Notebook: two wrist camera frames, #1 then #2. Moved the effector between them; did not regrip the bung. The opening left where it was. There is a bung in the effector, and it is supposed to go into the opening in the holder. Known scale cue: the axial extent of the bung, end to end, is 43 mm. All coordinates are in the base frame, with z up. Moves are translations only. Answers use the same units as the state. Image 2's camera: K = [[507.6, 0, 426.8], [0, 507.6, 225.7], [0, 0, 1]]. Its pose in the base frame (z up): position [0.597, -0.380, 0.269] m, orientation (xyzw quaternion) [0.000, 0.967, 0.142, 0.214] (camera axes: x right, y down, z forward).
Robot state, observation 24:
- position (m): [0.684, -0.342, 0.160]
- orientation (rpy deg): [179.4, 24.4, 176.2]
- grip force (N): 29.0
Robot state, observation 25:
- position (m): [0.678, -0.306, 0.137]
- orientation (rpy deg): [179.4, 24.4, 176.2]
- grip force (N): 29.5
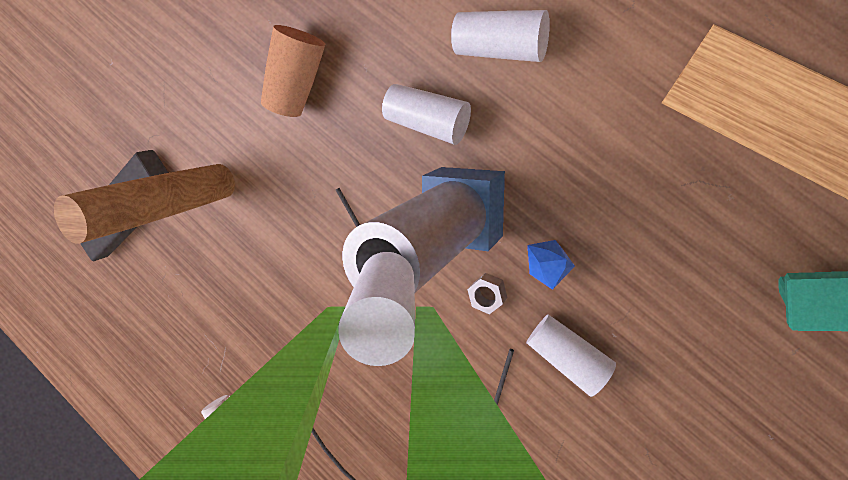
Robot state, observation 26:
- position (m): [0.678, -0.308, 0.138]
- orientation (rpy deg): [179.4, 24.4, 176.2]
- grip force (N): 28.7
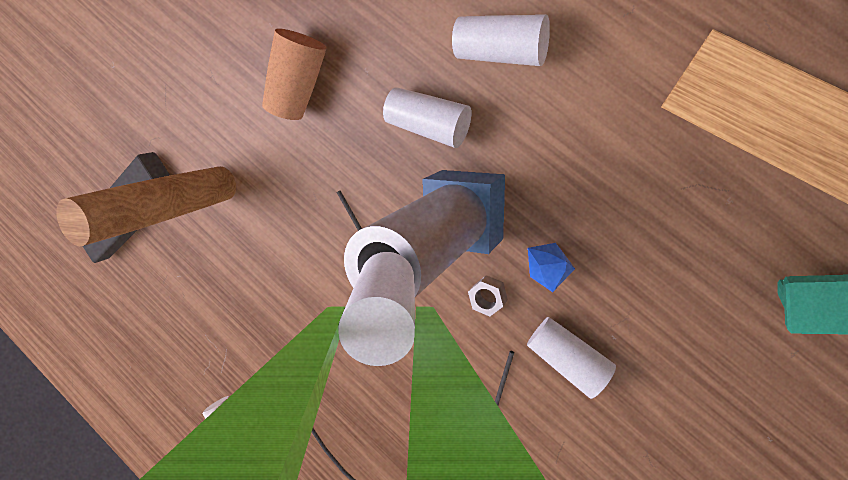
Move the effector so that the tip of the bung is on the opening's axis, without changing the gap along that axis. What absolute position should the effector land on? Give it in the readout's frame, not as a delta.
[0.684, -0.309, 0.138]
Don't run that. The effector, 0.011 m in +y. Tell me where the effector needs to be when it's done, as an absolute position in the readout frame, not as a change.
[0.678, -0.297, 0.138]
